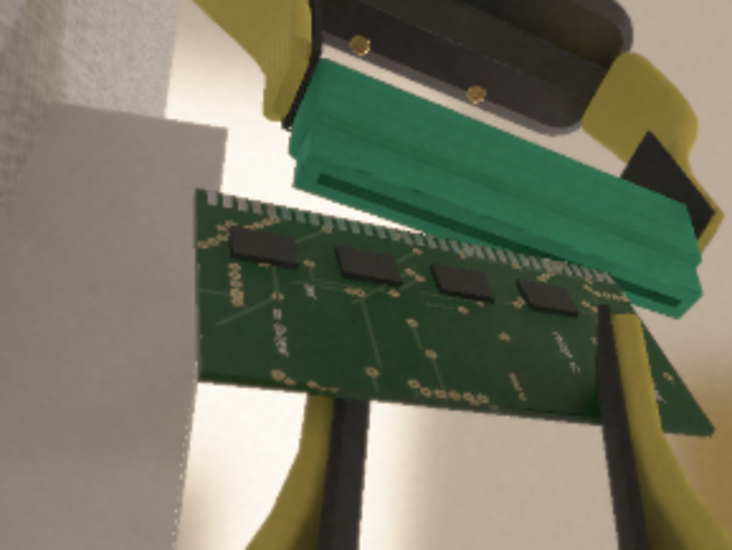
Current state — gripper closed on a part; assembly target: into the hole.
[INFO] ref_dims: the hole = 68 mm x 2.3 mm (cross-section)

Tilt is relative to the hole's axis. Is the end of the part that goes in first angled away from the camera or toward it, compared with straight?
away
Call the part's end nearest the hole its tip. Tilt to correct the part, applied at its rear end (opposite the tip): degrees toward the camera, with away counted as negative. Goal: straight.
-11°
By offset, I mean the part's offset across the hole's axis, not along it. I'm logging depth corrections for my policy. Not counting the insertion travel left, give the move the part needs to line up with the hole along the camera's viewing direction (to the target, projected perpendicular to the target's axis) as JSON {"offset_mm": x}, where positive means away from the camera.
{"offset_mm": 8.7}
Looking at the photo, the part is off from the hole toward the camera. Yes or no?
Yes
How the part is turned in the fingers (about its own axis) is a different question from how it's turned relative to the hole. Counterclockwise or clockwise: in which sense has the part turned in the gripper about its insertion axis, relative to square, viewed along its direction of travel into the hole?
Clockwise
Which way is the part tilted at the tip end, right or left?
Left
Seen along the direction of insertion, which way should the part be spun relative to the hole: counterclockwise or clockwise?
It should be spun clockwise.
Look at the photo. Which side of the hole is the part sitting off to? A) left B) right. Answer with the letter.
A
